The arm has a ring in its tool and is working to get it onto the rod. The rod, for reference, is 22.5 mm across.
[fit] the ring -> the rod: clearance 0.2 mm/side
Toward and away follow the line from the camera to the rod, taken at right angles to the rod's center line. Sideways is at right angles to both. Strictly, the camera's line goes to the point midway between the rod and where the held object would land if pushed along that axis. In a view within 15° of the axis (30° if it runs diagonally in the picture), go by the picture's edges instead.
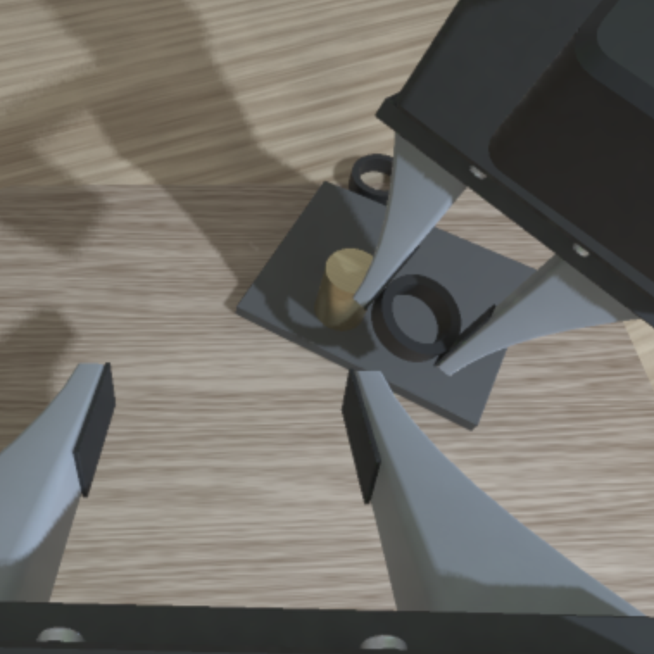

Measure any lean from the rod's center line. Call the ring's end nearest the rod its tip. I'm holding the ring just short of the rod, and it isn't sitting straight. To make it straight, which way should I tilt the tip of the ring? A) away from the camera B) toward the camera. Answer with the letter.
B

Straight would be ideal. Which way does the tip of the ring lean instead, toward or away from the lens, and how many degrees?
Away from the lens, 3°

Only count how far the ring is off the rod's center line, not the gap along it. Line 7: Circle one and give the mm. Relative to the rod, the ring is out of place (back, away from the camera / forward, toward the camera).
Forward, toward the camera, 17.2 mm

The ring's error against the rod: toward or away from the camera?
Toward

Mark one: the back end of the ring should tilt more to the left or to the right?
left

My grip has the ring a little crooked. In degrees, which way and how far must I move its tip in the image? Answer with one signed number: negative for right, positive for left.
-14°

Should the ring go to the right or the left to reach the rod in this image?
The left

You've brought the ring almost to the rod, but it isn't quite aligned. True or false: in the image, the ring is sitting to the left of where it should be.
False

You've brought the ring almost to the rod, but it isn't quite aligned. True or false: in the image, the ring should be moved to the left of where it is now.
True
